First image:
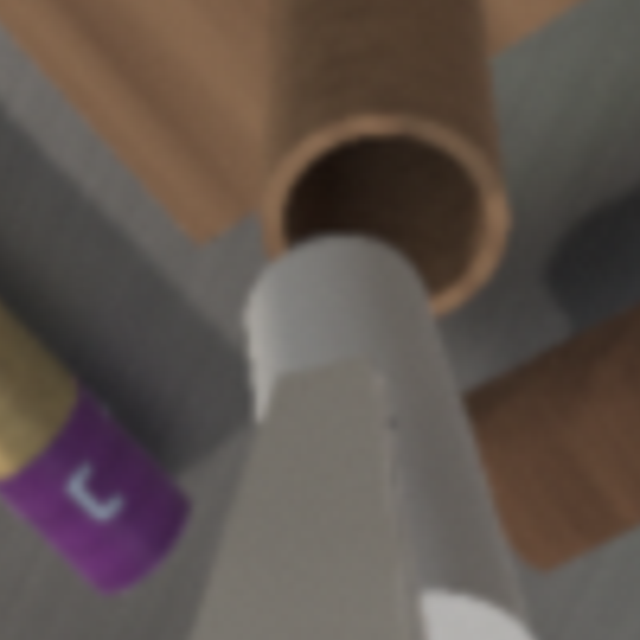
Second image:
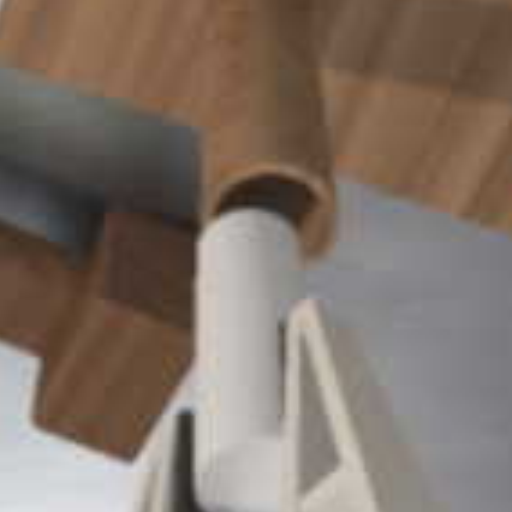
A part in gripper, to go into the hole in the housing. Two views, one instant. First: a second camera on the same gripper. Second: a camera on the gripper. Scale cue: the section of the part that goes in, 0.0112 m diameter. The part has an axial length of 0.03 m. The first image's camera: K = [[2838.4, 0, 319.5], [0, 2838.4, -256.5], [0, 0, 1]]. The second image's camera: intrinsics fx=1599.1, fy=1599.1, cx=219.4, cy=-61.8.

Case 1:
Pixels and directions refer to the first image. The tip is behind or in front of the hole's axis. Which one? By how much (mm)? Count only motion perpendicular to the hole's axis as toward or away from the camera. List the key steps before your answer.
The first image: tip at [336, 311], hole at [384, 222]
The second image: tip at [248, 249], hole at [269, 223]
Let g be the gap along the axis, d the offset away from the first image's camera, and s the offset to the right in the first image
s ≈ -2.9 mm
In the first image it looks 4.9 mm out along the axis: 0.53 g + 0.85 d + 0.01 s = 4.9
In the second image it looks -2.2 mm across the axis (right is positive): -0.86 d + 0.51 s = -2.2
Solving: g = 8.0 mm, d = 0.8 mm
=> behind, 0.8 mm
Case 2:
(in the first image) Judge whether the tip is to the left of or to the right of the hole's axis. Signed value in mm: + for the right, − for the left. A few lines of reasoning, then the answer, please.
Tip at [336, 311], hole at [384, 222]
Gap along the axis ≈ 7.8 mm
Pushed straight in, it lands at [335, 237]
Its miss has a component of 48.5 px to the left
Scale that way ≈ 16.98 px/mm
Offset = 48.5 / 16.98 = 2.9 mm
=> -2.9
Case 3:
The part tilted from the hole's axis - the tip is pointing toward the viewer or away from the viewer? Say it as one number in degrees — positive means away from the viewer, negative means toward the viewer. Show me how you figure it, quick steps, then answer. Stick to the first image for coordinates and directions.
If it were straight, the part would be seen about 34° from end-on
It's seen about 37° from end-on
Its rear end leans 37 - 34 = 3° away from the viewer, so its tip points toward the viewer
=> -3
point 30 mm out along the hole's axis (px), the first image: [396, 551]
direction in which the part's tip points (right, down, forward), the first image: [-0.12, -0.42, 0.90]
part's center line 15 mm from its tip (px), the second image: [256, 358]
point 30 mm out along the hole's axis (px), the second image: [279, 410]
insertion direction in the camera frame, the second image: [0.00, -0.38, 0.92]
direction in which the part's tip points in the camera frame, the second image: [-0.03, -0.49, 0.87]
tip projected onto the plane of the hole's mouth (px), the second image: [247, 207]
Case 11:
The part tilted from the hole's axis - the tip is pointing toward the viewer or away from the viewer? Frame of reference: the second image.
toward
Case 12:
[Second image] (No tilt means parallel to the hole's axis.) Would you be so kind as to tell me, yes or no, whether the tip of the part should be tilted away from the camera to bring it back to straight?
Yes
